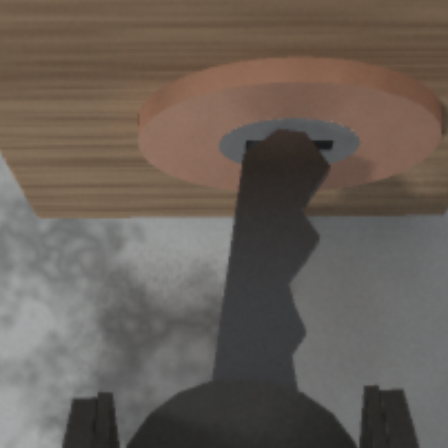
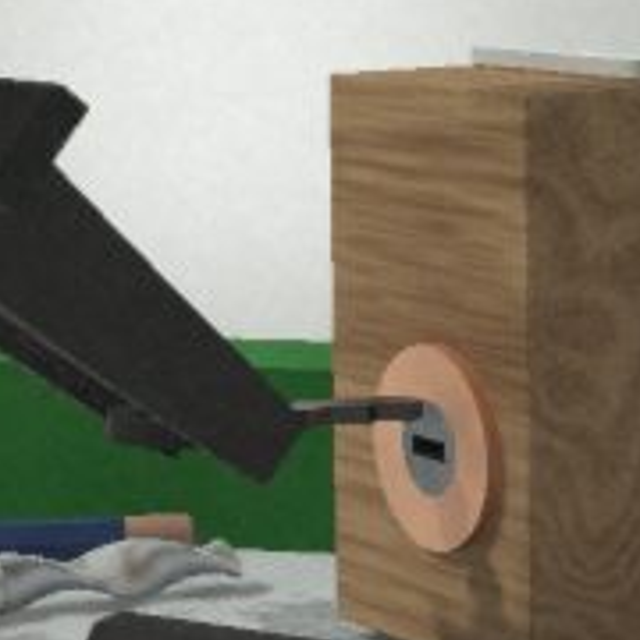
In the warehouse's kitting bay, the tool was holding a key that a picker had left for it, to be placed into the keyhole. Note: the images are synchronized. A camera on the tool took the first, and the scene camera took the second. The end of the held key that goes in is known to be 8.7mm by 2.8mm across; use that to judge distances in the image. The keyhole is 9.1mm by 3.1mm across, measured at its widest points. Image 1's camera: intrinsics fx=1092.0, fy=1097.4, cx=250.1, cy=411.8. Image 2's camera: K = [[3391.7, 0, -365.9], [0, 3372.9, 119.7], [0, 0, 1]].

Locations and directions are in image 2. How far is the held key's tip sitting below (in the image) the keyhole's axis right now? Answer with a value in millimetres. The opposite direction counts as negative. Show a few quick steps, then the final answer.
Leading end at (419, 407), keyhole at (428, 448)
Gap along the axis ≈ 1.4 mm
Pushed straight in, it lands at (427, 406)
Its miss has a component of 41.6 px toward the top of the picture
Scale that way ≈ 6.63 px/mm
Offset = 41.6 / 6.63 = 6.3 mm
Answer: -6.3
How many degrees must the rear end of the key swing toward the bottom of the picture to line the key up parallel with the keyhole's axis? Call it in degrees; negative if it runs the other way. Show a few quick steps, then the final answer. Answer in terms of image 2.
Leading end at (419, 407)
30 mm back along its center line: (230, 420)
If it were straight, that would be at (243, 424)
The difference has a component of 5.6 px toward the top of the picture
At about 6.73 px/mm, that's 5.6 / 6.73 = 0.8 mm
Its rear end leans asin(0.8 / 30) = 2° that way, so its leading end points toward the bottom of the picture
Answer: 2
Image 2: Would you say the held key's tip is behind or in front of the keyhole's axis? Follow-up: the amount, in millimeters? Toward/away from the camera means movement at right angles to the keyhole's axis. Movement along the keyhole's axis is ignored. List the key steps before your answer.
Image 2: leading end at (419, 407), keyhole at (428, 448)
Image 1: leading end at (291, 135), keyhole at (289, 145)
Let g be the gap along the axis, d the offset away from image 2's camera, and s the offset downward in image 2
s ≈ -6.3 mm
In image 2 it looks 0.6 mm out along the axis: 0.85 g + 0.52 d = 0.6
In image 1 it looks 0.2 mm across the axis (right is positive): -0.99 d + 0.14 s = 0.2
Solving: g = 1.4 mm, d = -1.1 mm
Answer: in front, 1.1 mm
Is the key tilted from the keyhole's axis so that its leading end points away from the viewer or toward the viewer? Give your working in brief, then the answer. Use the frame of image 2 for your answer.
If it were straight, the key would be seen about 59° from end-on
It's seen about 67° from end-on
Its rear end leans 67 - 59 = 8° away from the viewer, so its leading end points toward the viewer
Answer: toward
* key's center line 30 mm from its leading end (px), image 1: (250, 438)
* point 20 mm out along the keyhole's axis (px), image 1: (293, 334)
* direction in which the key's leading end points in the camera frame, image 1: [0.13, -0.98, 0.12]
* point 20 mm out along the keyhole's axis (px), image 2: (312, 460)
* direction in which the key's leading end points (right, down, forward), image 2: [0.98, -0.05, 0.18]
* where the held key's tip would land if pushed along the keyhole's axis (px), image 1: (291, 121)
